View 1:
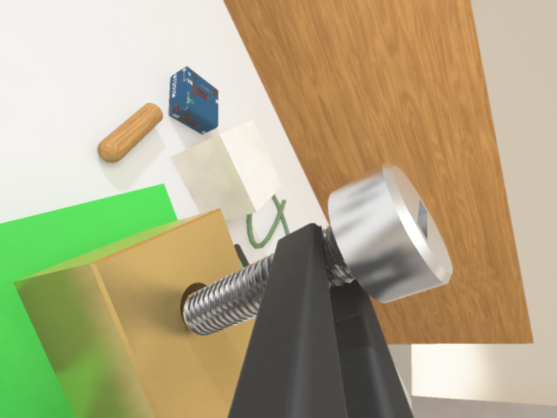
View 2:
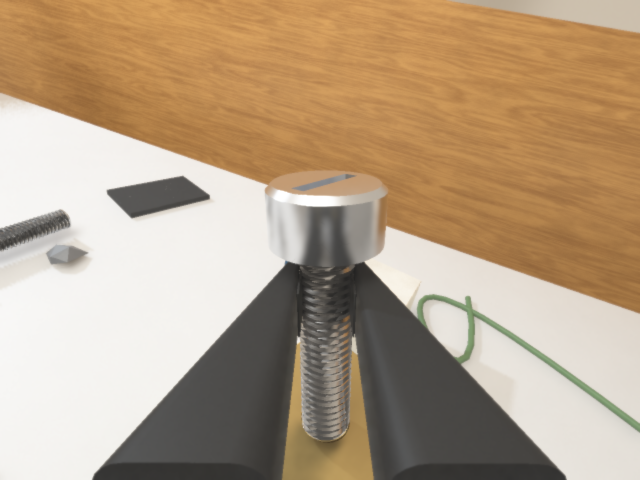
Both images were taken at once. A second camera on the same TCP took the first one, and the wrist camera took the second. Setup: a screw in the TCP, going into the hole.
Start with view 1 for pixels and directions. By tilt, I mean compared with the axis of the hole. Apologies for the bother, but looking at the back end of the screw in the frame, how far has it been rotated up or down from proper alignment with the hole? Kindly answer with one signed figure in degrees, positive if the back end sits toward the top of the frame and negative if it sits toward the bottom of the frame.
+13°

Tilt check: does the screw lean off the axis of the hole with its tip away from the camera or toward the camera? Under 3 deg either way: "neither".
away

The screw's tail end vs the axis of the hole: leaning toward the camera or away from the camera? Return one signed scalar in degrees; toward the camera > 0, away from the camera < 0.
5
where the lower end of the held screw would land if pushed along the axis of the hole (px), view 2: [324, 426]
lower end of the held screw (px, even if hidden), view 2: [325, 421]

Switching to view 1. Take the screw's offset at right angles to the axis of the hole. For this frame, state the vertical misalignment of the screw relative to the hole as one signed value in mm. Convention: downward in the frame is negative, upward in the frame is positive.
-3 mm
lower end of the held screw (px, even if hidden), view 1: [200, 313]
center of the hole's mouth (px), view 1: [198, 305]
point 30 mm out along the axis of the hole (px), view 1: [250, 301]
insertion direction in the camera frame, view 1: [-0.84, 0.22, 0.49]
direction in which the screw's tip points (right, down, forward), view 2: [0.00, 0.92, 0.38]
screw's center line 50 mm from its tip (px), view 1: [286, 276]
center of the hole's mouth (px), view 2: [325, 417]
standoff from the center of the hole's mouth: 4 mm
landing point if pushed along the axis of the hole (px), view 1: [195, 314]
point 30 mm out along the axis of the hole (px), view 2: [338, 373]

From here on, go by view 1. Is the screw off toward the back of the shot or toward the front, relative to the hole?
Toward the front

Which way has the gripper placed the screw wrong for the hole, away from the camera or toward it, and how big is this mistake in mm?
Toward the camera, 2 mm.
